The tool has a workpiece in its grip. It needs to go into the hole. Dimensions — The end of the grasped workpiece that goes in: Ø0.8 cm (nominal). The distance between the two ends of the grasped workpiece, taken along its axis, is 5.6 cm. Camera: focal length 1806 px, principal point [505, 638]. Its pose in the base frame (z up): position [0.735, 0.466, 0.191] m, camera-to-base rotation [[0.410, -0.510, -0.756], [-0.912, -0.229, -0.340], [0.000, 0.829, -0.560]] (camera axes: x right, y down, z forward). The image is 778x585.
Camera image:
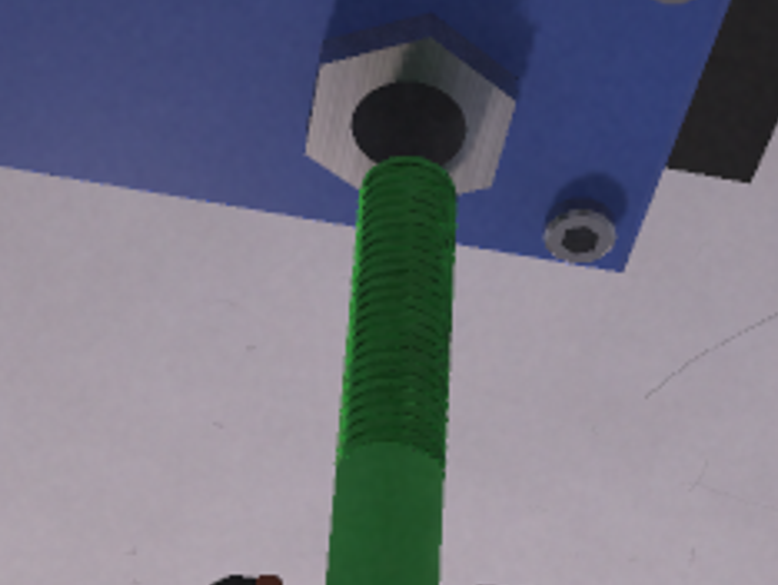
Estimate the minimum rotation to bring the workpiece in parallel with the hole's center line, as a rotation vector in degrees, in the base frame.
[1, 0, 0]
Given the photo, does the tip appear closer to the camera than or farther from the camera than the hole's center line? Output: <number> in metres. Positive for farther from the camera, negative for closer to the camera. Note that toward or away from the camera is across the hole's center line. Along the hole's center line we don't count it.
0.0048
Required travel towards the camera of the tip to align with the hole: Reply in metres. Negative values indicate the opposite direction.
0.0048
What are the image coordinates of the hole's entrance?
[408, 128]
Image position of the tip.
[408, 191]
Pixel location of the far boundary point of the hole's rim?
[407, 172]
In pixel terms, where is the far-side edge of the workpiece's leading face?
[407, 227]
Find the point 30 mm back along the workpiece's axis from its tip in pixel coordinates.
[389, 482]
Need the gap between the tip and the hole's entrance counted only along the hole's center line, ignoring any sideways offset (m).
0.0019 m
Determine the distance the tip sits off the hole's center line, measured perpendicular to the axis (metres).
0.0048 m
